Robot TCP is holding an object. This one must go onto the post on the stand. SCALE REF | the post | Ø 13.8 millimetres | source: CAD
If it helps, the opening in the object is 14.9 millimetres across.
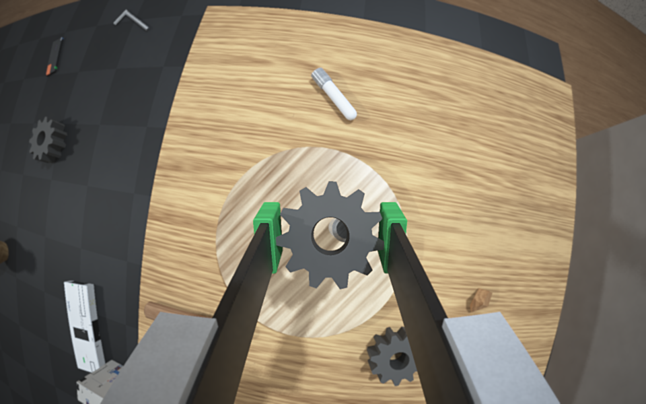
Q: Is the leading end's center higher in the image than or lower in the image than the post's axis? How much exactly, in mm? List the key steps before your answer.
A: Leading end at (330, 234), post at (346, 228)
Gap along the axis ≈ 12.2 mm
Pushed straight on, it lands at (329, 233)
Its miss has a component of 4.4 px toward the bottom of the picture
Scale that way ≈ 2.05 px/mm
Offset = 4.4 / 2.05 = 2.1 mm
Final answer: 2.1 mm lower
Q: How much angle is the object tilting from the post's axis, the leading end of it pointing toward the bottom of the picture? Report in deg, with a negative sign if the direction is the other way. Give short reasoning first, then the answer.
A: Leading end at (330, 234)
10 mm back along its center line: (330, 235)
If it were straight, that would be at (331, 234)
The difference has a component of 0.2 px toward the bottom of the picture
At about 2.41 px/mm, that's 0.2 / 2.41 = 0.1 mm
Its rear end leans asin(0.1 / 10) = 1° that way, so its leading end points toward the top of the picture
Final answer: -1
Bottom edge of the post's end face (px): (346, 238)
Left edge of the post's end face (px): (336, 228)
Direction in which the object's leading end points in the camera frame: [0.00, 0.08, 1.00]
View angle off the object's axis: 2 degrees
